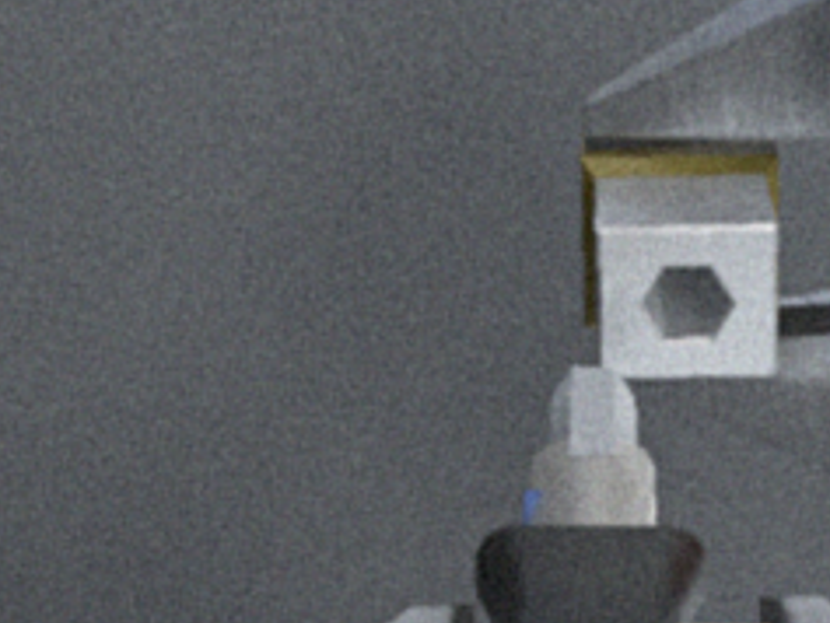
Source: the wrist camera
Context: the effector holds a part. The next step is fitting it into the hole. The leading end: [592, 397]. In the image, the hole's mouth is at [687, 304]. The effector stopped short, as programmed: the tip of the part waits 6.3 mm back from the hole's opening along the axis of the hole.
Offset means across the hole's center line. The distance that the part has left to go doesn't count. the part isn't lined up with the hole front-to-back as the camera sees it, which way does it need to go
forward, toward the camera
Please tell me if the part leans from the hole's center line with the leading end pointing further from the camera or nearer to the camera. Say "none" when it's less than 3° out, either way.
none
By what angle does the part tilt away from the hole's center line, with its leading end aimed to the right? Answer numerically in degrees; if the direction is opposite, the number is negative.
0
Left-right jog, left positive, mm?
-8 mm
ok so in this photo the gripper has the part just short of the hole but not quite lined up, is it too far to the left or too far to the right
too far to the left
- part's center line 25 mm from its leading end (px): [590, 583]
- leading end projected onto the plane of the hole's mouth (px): [593, 360]
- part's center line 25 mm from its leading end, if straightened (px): [591, 583]
